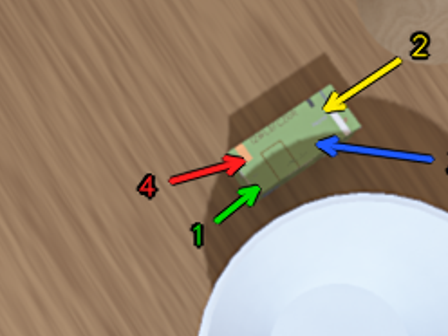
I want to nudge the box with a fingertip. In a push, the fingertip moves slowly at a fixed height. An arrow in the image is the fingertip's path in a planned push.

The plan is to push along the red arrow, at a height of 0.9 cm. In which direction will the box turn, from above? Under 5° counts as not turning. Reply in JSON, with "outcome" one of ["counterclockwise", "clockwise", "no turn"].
{"outcome": "no turn"}
